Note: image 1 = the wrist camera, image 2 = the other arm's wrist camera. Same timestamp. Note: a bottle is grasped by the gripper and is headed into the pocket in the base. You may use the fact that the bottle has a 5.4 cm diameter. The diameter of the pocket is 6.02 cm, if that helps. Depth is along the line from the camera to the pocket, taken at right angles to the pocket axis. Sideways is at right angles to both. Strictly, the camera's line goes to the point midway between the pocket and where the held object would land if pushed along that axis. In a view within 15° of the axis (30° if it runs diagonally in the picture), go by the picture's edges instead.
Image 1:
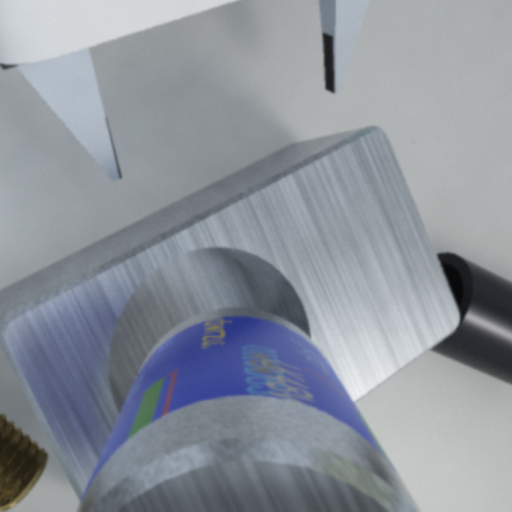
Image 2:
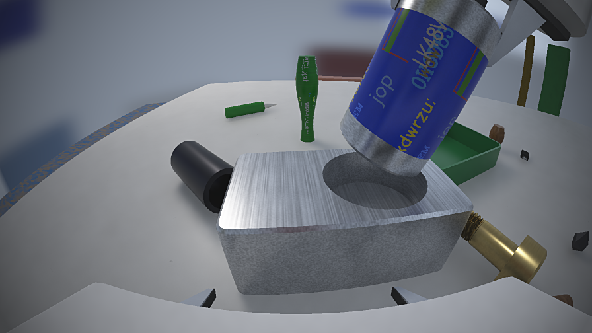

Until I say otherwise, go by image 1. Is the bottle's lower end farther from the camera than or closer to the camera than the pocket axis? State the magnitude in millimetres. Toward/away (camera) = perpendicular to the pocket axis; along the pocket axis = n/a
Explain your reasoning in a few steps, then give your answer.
Image 1: leading end at (236,410), pocket at (216,356)
Image 2: leading end at (379,147), pocket at (376,175)
Let g be the gap along the axis, d the offset away from image 1's camera, and s the offset downward in image 1
s ≈ 9.4 mm
In image 1 it looks 10.4 mm out along the axis: 0.42 g + 0.9 d - 0.05 s = 10.4
In image 2 it looks 15.9 mm out along the axis: 0.86 g + 0.28 d + 0.42 s = 15.9
Solving: g = 11.8 mm, d = 6.6 mm
Answer: 6.6 mm farther
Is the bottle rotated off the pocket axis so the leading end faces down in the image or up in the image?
up
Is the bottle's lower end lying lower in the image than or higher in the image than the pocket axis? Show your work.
Leading end at (236,410), pocket at (216,356)
Gap along the axis ≈ 11.7 mm
Pushed straight in, it lands at (218,398)
Its miss has a component of 35.2 px down in the image
Scale that way ≈ 3.75 px/mm
Offset = 35.2 / 3.75 = 9.4 mm
Answer: lower
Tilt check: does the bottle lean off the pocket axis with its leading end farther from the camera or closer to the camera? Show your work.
Leading end at (236,410)
50 mm back along its center line: (242,504)
If it were straight, that would be at (344,482)
The difference has a component of 69.0 px closer to the camera
At about 4.63 px/mm, that's 69.0 / 4.63 = 14.9 mm
Its tail end leans asin(14.9 / 50) = 17° that way, so its leading end points farther from the camera
Answer: farther
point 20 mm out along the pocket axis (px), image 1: (247,372)
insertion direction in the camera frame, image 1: [-0.38, 0.04, 0.92]
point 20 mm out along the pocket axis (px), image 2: (381,142)
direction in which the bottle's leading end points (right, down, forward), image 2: [-0.35, 0.76, 0.55]
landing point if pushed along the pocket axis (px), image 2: (377,165)
